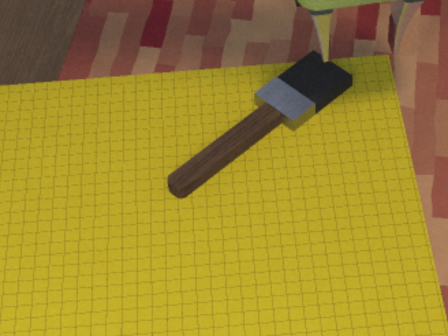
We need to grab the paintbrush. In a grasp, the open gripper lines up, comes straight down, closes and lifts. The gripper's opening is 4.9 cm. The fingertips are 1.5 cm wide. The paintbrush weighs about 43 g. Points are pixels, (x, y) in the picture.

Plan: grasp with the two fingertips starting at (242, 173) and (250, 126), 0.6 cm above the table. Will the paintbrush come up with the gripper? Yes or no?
No
